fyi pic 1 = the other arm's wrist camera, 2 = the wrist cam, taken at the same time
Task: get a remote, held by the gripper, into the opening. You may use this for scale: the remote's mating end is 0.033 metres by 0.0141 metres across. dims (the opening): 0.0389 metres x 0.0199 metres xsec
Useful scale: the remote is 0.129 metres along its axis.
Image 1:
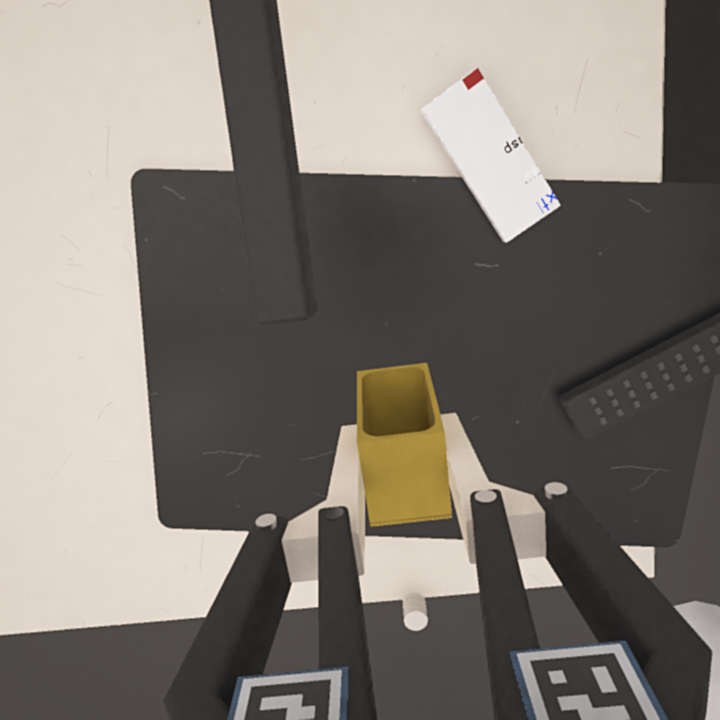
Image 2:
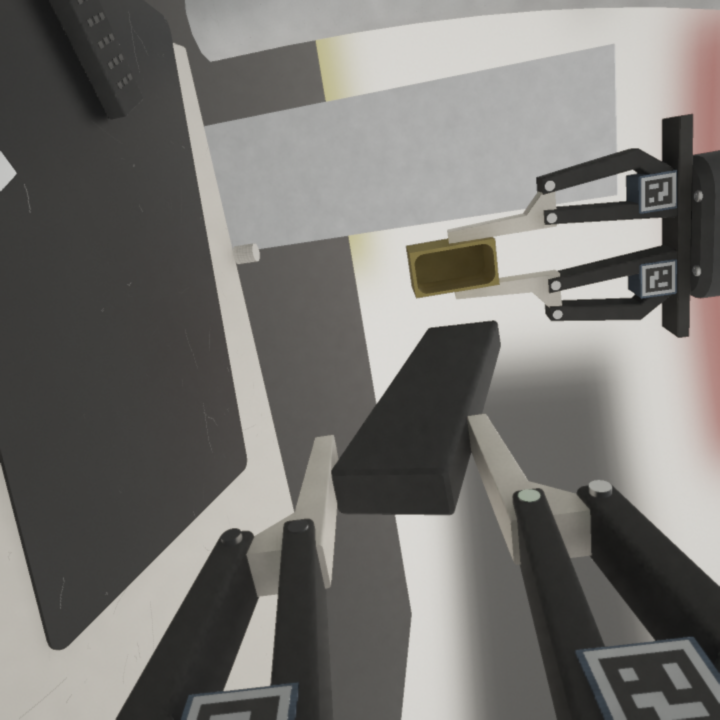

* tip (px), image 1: x=290, y=320
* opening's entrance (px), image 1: x=395, y=398
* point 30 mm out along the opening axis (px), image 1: x=383, y=302
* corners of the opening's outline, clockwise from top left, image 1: x=361, y=372, x=422, y=365, x=437, y=429, x=362, y=438
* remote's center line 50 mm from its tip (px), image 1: x=265, y=138
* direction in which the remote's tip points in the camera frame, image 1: [0.12, 0.99, 0.12]
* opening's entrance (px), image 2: x=455, y=269
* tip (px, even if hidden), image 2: x=463, y=337
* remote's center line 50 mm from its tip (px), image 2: x=444, y=378
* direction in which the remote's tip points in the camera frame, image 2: [0.31, -0.35, 0.88]
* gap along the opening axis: 0.0270 m
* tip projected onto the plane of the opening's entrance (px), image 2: x=454, y=322
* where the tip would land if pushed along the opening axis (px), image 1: x=306, y=403
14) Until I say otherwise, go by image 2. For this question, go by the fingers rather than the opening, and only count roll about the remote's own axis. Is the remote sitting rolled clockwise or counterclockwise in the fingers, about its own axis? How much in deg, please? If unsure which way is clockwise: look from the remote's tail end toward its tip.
counterclockwise, 3°
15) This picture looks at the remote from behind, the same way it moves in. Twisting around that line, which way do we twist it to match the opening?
Clockwise.
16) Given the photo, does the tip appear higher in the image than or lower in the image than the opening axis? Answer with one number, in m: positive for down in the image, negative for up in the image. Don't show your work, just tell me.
0.0270
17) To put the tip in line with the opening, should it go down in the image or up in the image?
up
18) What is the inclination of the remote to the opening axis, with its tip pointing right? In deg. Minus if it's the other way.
18
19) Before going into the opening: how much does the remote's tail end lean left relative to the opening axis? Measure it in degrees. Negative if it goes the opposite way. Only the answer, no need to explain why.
18
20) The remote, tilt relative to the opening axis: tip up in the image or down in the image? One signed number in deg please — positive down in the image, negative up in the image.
-3
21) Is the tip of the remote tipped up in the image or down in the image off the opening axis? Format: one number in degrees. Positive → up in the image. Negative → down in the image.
3
